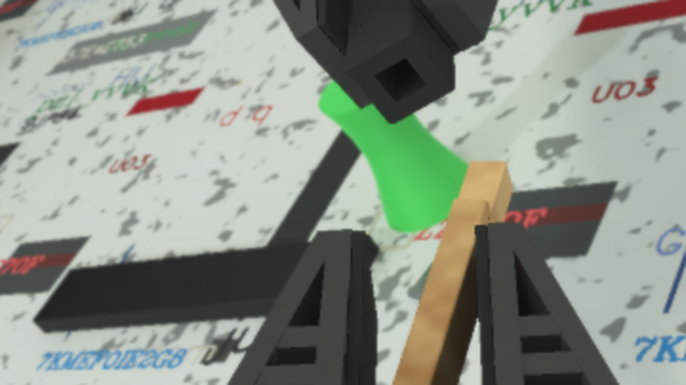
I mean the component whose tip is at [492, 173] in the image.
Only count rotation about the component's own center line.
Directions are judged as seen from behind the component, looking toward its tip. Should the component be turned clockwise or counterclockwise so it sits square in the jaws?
Clockwise
